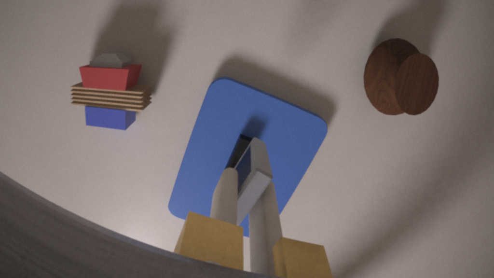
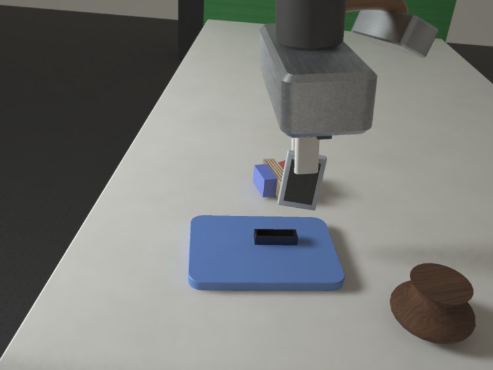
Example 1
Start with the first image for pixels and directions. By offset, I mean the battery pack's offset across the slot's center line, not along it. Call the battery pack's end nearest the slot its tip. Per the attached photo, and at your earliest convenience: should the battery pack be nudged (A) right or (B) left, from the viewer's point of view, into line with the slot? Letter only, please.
B
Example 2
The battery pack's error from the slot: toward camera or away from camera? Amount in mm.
Toward camera, 15 mm.
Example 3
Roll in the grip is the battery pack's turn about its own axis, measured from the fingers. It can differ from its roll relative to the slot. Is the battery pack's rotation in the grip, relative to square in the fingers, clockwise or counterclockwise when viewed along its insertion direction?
Clockwise
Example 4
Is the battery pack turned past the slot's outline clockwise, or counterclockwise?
clockwise
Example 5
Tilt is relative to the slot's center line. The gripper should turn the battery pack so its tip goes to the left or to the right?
So the tip goes to the left.
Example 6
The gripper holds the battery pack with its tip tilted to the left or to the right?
The tip is tilted to the right.
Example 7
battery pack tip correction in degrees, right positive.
-4
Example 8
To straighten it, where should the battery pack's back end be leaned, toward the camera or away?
It should be leaned away from the camera.
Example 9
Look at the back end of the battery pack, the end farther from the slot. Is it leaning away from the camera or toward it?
Toward it
